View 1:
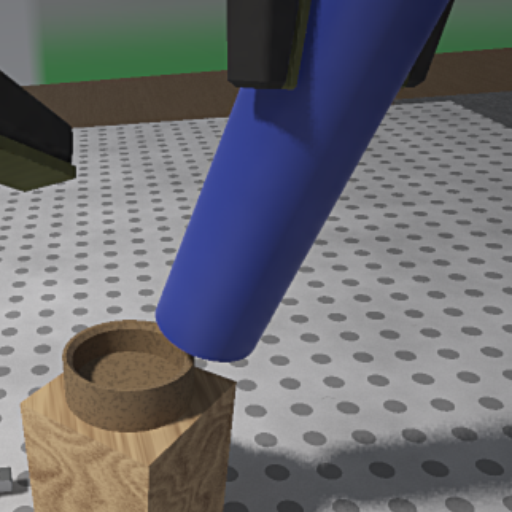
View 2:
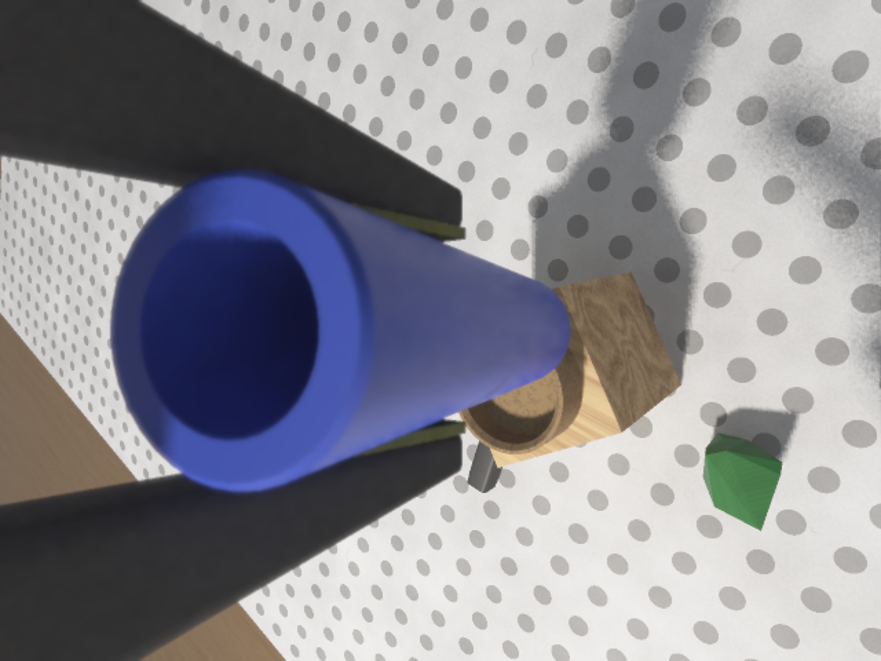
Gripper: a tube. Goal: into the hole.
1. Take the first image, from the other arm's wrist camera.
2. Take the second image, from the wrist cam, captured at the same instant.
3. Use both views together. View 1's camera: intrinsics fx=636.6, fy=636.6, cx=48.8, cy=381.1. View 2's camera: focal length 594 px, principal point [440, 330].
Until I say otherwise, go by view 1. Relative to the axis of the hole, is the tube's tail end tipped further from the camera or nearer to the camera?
nearer
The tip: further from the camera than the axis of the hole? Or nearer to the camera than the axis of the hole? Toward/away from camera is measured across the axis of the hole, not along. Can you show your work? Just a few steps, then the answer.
View 1: tip at [205, 325], hole at [127, 352]
View 2: tip at [516, 330], hole at [503, 392]
Let g be the gap along the axis, d the offset away from view 1's camera, and s the offset to the right in view 1
s ≈ 23.1 mm
In view 1 it looks 7.7 mm out along the axis: 0.84 g + 0.54 d - 0.04 s = 7.7
In view 2 it looks -15.0 mm across the axis (down is positive): -0.87 d - 0.49 s = -15.0
Solving: g = 7.5 mm, d = 4.2 mm
So: further
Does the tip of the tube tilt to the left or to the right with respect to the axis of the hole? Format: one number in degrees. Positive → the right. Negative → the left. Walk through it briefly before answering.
Tip at [205, 325]
50 mm back along its center line: [277, 172]
If it were straight, that would be at [217, 154]
The difference has a component of 58.3 px to the right
At about 4.17 px/mm, that's 58.3 / 4.17 = 14.0 mm
Its tail end leans asin(14.0 / 50) = 16° that way, so its tip points to the left
So: -16
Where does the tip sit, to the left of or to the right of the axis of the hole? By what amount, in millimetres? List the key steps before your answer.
Tip at [205, 325], hole at [127, 352]
Gap along the axis ≈ 7.4 mm
Pushed straight in, it lands at [204, 346]
Its miss has a component of 76.6 px to the right
Scale that way ≈ 3.31 px/mm
Offset = 76.6 / 3.31 = 23.1 mm
So: 23.1 mm right
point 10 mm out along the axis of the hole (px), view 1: [127, 324]
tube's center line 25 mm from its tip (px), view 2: [494, 330]
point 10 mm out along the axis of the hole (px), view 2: [487, 400]
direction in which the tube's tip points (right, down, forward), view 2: [0.35, 0.00, 0.94]
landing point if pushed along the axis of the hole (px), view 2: [528, 326]
